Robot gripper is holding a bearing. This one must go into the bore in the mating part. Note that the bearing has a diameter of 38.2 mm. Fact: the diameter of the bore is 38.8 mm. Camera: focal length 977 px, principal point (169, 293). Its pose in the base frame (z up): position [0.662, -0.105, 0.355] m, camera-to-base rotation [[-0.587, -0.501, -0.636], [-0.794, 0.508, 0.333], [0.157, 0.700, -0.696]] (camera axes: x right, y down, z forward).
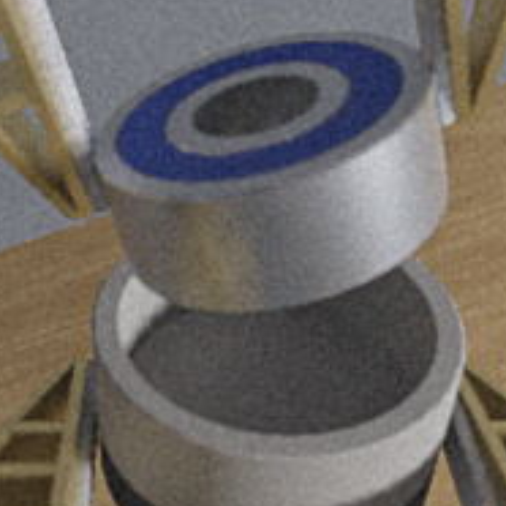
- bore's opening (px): (276, 315)
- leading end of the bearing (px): (281, 211)
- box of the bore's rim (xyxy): [118, 222, 437, 434]
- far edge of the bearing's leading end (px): (291, 135)
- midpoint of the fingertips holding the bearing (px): (268, 156)
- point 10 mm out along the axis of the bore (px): (282, 251)
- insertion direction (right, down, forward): [0.00, 0.76, 0.65]
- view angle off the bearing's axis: 60 degrees
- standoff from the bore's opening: 12 mm
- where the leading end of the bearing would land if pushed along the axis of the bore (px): (274, 288)
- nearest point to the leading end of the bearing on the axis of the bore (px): (283, 237)
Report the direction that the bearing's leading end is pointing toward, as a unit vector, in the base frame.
[-0.90, 0.37, 0.22]
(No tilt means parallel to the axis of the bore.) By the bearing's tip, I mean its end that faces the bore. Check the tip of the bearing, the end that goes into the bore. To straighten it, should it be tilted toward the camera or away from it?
Away from it
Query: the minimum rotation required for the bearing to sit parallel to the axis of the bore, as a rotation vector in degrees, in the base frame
[-6, -6, -15]
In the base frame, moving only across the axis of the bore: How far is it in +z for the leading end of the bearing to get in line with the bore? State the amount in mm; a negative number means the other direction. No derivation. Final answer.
5
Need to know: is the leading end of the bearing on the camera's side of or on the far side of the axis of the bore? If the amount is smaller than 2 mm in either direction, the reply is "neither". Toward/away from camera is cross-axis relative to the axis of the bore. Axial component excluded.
far side
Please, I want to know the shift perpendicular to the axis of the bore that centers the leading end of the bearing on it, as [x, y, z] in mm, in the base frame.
[0.9, 0.5, 5.0]
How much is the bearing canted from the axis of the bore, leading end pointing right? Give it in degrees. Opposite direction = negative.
16
